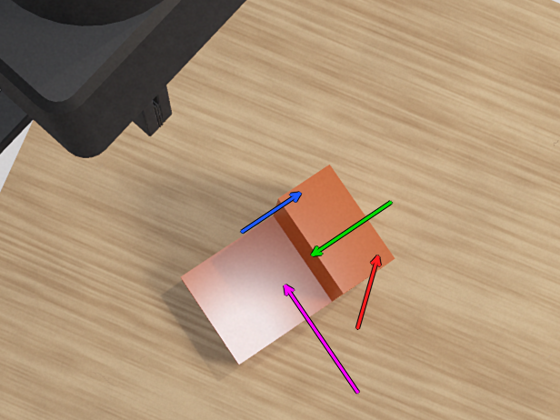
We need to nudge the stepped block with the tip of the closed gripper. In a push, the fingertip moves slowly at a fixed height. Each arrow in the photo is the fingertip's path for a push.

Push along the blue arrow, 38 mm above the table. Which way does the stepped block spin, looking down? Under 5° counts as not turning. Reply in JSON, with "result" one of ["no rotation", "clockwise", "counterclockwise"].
{"result": "clockwise"}
